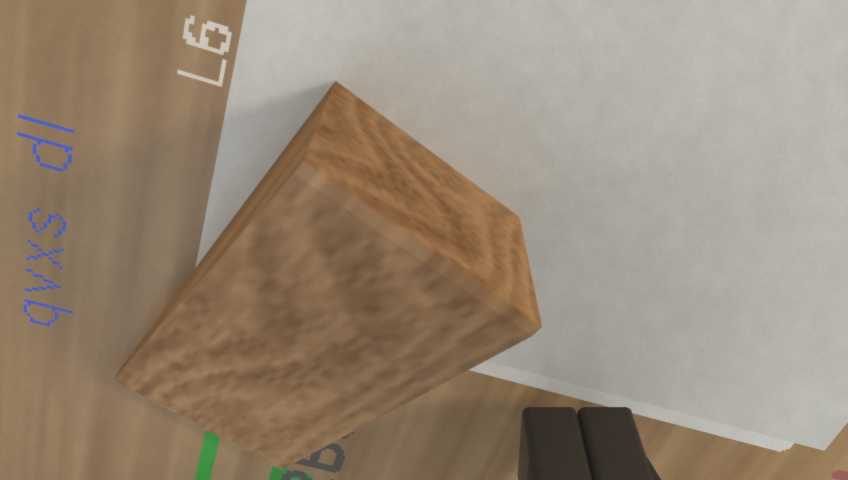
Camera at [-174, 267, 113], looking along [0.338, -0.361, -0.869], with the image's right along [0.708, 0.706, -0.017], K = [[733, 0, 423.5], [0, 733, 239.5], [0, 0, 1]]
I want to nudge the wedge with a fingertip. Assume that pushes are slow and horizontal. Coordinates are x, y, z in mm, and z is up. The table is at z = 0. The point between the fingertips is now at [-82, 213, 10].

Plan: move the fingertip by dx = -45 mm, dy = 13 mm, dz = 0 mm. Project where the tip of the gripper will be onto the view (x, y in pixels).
[460, 258]

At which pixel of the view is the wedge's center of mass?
[330, 295]

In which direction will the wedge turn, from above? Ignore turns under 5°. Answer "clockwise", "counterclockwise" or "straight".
counterclockwise
